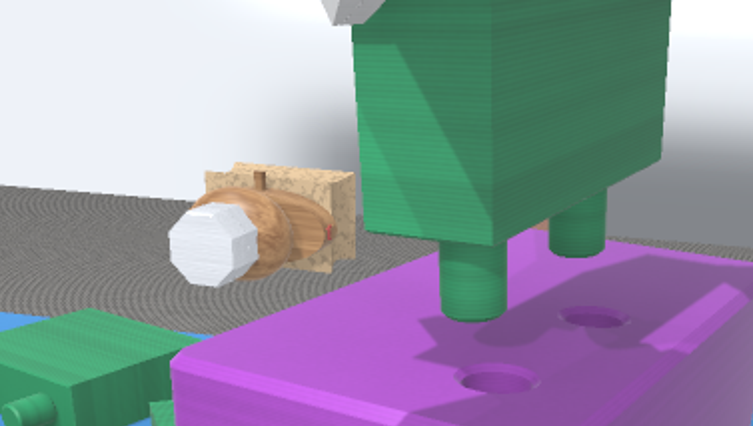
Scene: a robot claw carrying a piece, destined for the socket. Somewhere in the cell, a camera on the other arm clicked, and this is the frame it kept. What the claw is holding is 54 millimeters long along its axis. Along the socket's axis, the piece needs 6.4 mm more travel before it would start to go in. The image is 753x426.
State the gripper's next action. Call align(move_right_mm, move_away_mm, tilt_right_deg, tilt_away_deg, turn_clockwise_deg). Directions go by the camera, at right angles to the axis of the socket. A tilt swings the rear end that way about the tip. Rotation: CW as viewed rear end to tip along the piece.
align(3.1, -5.1, 3, 2, -1)
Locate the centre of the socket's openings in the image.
(550, 344)
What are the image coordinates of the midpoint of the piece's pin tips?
(529, 280)
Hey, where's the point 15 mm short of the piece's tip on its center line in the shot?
(530, 153)
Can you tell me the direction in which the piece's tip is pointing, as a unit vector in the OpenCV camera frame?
[0.03, 0.89, 0.46]
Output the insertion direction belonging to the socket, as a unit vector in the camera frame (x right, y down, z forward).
[-0.03, 0.90, 0.44]
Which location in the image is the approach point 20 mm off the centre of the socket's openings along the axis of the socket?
(564, 173)
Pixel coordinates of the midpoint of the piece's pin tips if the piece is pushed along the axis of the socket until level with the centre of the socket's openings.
(525, 329)
